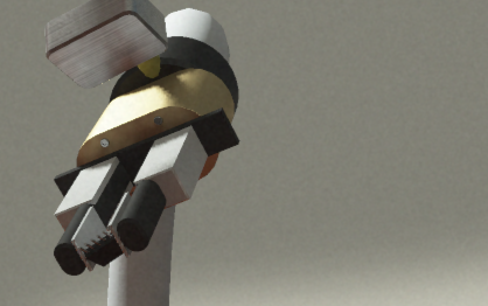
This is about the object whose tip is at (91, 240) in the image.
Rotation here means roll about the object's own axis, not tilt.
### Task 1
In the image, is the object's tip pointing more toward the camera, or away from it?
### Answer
Toward

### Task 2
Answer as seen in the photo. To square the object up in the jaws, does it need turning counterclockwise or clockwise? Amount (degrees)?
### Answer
14.1° clockwise
